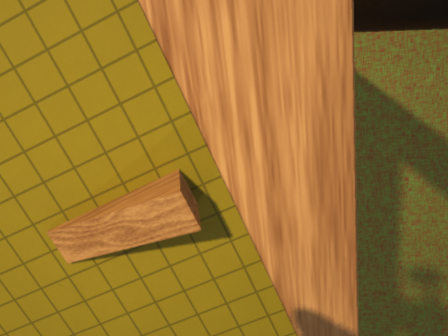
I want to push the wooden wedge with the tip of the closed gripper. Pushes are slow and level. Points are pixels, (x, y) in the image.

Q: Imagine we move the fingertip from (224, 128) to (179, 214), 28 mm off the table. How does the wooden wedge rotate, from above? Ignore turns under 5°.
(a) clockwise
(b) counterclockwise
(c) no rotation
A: a
